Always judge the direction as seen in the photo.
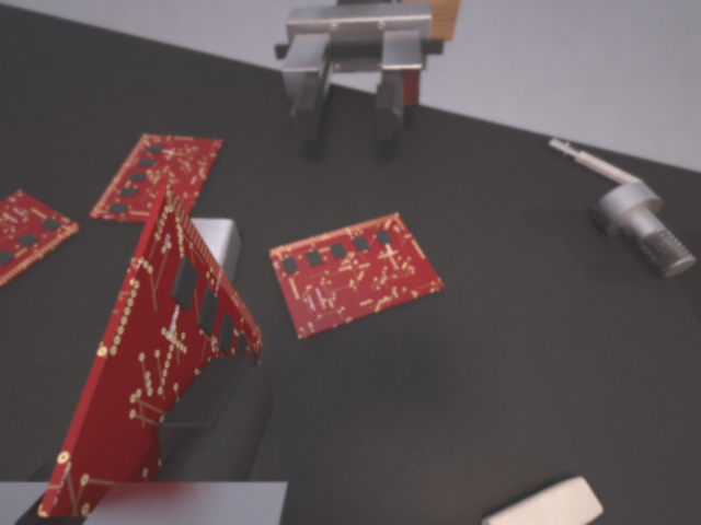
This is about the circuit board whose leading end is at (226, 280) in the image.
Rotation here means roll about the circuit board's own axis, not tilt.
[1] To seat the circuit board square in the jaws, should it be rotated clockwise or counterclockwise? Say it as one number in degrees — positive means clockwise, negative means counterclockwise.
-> 3.1
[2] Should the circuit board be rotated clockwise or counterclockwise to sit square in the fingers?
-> Clockwise
